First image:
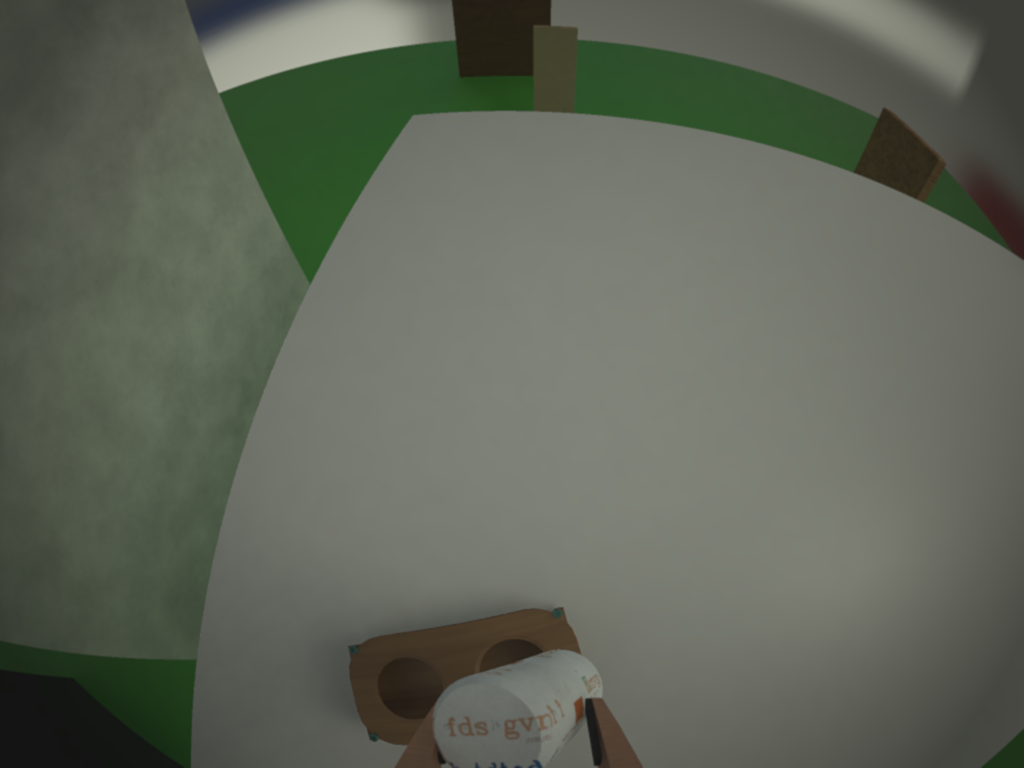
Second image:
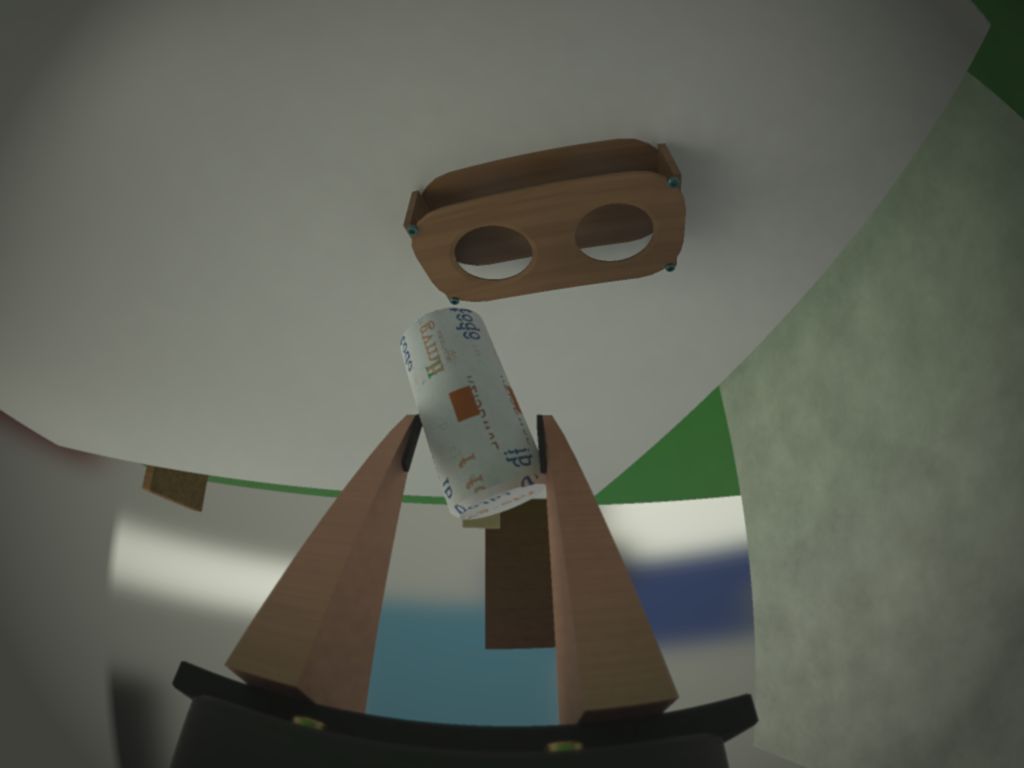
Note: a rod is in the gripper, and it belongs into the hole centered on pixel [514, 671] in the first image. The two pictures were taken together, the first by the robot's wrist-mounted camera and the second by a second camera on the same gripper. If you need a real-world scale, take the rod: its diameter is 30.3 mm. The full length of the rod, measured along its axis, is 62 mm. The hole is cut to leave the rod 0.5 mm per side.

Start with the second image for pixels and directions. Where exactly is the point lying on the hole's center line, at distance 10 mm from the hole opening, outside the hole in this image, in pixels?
[492, 274]
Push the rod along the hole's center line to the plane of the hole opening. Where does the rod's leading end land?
[449, 256]
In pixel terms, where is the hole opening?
[493, 256]
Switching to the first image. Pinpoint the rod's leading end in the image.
[561, 688]
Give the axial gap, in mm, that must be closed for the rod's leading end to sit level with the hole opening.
38 mm
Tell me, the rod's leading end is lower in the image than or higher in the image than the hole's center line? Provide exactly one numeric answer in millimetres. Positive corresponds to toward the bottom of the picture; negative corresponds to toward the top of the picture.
1
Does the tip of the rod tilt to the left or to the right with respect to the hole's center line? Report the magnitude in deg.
20 deg right
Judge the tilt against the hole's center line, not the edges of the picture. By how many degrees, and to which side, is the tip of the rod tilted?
20° to the right
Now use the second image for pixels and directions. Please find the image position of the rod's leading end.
[441, 333]
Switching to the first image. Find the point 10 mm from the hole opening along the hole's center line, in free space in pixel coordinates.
[514, 675]
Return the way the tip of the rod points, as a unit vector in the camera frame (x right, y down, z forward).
[0.38, 0.47, 0.80]
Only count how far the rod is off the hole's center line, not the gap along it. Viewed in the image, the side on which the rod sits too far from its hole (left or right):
Right
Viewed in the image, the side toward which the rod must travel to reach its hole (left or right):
Left
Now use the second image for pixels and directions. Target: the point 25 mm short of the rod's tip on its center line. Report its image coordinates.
[462, 393]
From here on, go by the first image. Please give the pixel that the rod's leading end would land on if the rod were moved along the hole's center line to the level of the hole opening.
[554, 672]
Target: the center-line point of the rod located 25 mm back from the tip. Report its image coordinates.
[539, 703]
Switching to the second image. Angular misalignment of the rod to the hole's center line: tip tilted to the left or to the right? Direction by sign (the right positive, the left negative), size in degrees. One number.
-20
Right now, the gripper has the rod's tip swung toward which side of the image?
Left
